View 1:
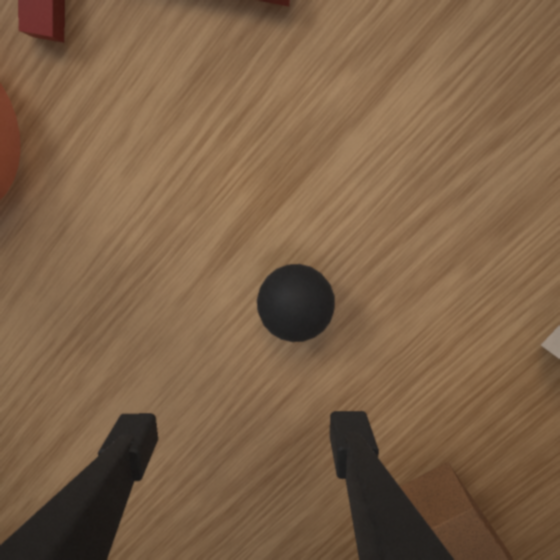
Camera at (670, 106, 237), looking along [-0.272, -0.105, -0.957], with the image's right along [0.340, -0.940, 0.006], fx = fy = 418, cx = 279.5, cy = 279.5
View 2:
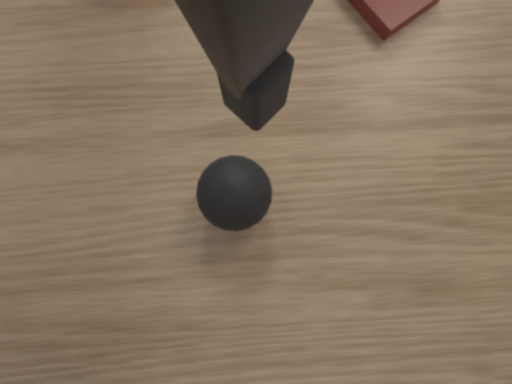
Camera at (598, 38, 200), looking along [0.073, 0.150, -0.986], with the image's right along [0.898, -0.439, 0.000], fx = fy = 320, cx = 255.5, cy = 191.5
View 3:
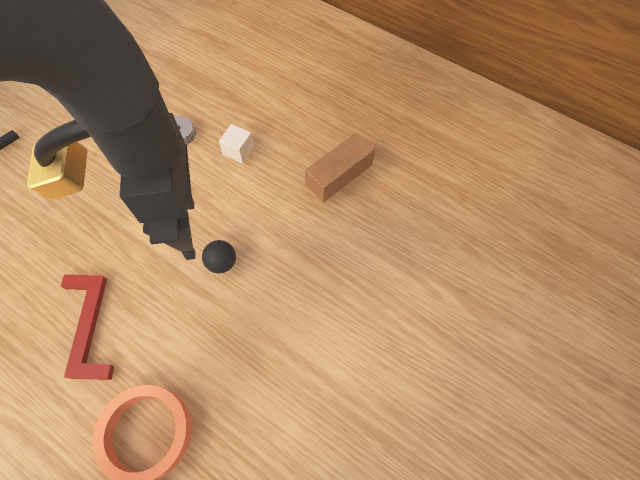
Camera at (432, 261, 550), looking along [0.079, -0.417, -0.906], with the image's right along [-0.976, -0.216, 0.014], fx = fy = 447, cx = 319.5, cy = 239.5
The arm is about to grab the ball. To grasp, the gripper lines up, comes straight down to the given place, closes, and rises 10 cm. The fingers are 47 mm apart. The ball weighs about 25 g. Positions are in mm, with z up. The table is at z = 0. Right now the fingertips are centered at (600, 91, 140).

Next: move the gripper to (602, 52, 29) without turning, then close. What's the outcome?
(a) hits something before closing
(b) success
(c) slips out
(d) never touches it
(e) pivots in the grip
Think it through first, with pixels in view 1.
Open fingertips: (285, 314) and (372, 313)
Their height above the table: 29 mm
Way in: a finger hits the ball at (284, 317).
Answer: a

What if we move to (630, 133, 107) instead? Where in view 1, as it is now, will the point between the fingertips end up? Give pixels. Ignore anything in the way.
(156, 248)

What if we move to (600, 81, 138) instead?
(275, 432)

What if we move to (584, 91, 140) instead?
(226, 470)

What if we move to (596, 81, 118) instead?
(273, 402)

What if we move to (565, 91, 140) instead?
(206, 521)

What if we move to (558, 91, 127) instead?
(206, 504)

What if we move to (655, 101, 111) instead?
(278, 208)
